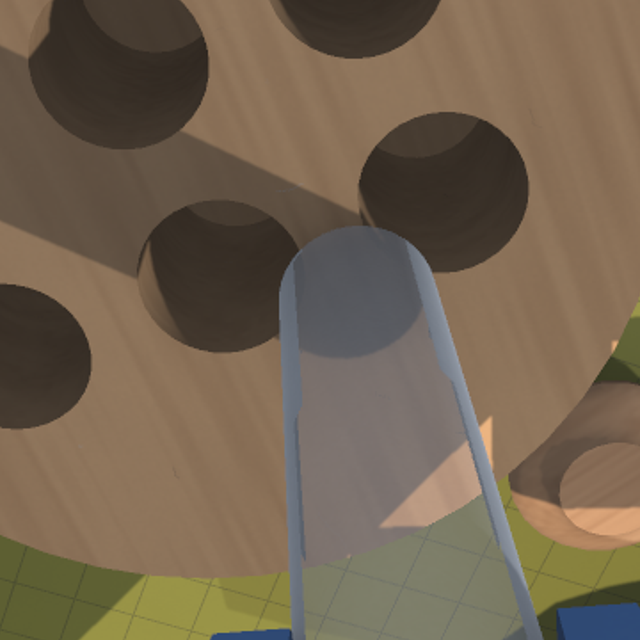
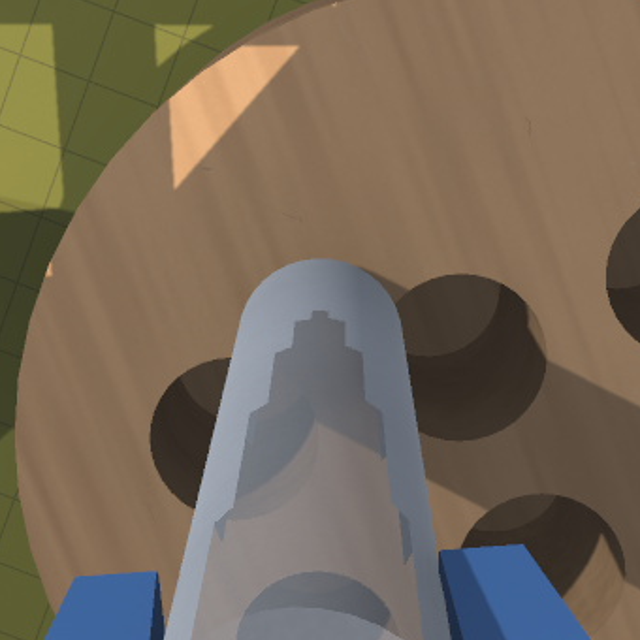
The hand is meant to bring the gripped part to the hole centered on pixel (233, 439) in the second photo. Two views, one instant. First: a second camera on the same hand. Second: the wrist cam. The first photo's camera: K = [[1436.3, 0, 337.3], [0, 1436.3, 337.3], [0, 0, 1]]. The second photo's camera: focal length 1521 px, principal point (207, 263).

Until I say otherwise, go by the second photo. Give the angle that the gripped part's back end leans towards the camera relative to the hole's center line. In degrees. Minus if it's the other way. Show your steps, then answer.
Leading end at (320, 336)
50 mm back along its center line: (315, 460)
If it were straight, that would be at (328, 443)
The difference has a component of 18.0 px away from the camera
At about 8.98 px/mm, that's 18.0 / 8.98 = 2.0 mm
Its back end leans asin(2.0 / 50) = 2° that way, so its leading end points towards the camera
Answer: -2
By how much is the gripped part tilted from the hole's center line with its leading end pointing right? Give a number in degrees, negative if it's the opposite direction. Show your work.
Leading end at (320, 336)
50 mm back along its center line: (315, 460)
If it were straight, that would be at (328, 443)
The difference has a component of 11.9 px left
At about 9.37 px/mm, that's 11.9 / 9.37 = 1.3 mm
Its back end leans asin(1.3 / 50) = 1° that way, so its leading end points right
Answer: 1
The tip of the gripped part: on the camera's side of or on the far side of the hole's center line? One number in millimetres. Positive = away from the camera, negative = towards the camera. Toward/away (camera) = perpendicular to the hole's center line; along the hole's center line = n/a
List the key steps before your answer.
The second photo: leading end at (320, 336), hole at (233, 439)
The first photo: leading end at (357, 297), hole at (443, 194)
Let g be the gap along the axis, d the offset away from the second photo's camera, and s the offset to the right in the second photo
s ≈ 11.5 mm
In the second photo it looks -15.8 mm out along the axis: 0.3 g + 0.95 d - 0.09 s = -15.8
In the first photo it looks 11.1 mm out along the axis: 0.37 g - 0.89 d - 0.27 s = 11.1
Solving: g = 0.6 mm, d = -15.7 mm
Answer: -15.7
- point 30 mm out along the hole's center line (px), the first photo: (466, 283)
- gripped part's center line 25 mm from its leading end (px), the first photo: (370, 373)
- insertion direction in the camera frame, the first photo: [-0.03, -0.45, 0.89]
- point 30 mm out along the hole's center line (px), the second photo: (224, 511)
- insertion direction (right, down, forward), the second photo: [0.06, -0.18, 0.98]
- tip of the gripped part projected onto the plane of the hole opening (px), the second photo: (320, 335)
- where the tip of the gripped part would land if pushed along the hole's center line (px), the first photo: (357, 295)
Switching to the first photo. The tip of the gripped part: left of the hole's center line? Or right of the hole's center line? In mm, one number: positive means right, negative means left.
-14.4
